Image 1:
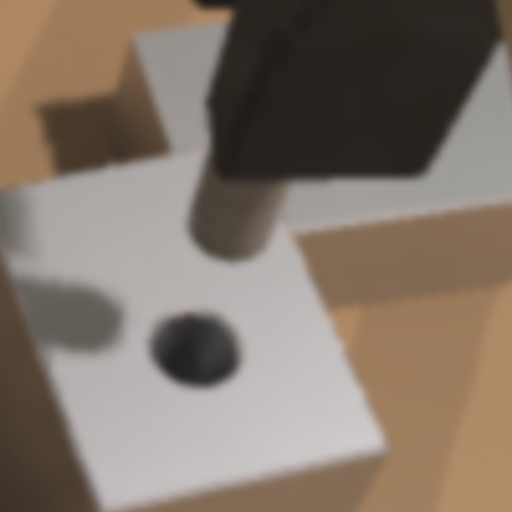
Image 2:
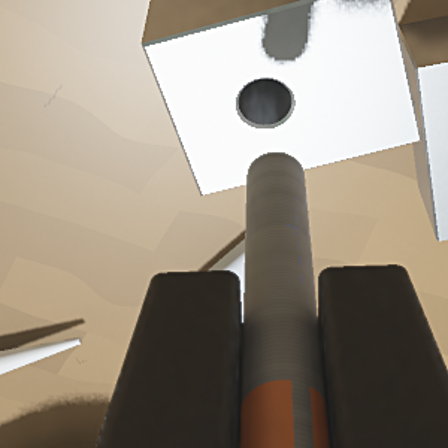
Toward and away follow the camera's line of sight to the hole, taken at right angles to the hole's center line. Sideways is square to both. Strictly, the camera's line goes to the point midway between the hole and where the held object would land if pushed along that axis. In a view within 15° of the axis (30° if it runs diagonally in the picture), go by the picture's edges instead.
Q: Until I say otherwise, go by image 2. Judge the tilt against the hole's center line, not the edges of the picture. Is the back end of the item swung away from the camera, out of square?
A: No
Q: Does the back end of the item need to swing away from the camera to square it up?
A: Yes
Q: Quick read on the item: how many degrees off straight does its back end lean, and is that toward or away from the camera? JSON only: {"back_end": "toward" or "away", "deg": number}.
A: {"back_end": "toward", "deg": 3}
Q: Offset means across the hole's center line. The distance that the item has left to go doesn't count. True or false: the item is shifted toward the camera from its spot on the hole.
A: True
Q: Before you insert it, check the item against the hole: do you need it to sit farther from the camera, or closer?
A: Farther
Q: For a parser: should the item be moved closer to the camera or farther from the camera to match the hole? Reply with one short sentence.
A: It should be moved farther from the camera.
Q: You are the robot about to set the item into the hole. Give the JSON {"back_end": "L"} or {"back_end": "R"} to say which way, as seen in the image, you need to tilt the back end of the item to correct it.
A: {"back_end": "R"}
